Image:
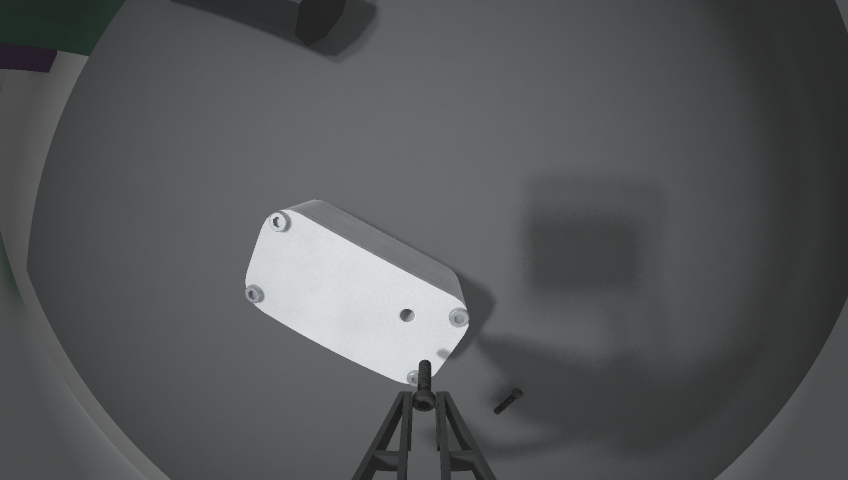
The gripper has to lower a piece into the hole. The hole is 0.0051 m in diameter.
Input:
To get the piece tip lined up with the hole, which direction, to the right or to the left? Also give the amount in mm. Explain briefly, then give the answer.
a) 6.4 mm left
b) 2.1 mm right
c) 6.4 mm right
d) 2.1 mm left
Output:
Tip at (425, 364), hole at (407, 316)
Gap along the axis ≈ 11.4 mm
Pushed straight in, it lands at (424, 344)
Its miss has a component of 18.9 px to the right
Scale that way ≈ 2.96 px/mm
Offset = 18.9 / 2.96 = 6.4 mm
Answer: a
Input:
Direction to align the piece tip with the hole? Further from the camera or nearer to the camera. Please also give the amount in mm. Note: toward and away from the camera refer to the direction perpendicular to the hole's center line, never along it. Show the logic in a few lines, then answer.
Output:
Tip at (425, 364), hole at (407, 316)
Gap along the axis ≈ 11.4 mm
Pushed straight in, it lands at (424, 344)
Its miss has a component of 27.6 px further from the camera
Scale that way ≈ 2.5 px/mm
Offset = 27.6 / 2.5 = 11.0 mm
Answer: nearer, 11.0 mm
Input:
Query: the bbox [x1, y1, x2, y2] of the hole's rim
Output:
[399, 309, 414, 322]
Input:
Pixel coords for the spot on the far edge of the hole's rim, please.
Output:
(407, 322)
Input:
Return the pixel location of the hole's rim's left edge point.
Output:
(399, 315)
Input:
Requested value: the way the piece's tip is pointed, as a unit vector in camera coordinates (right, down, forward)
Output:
[0.02, -0.26, 0.97]
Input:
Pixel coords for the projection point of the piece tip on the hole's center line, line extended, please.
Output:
(405, 333)
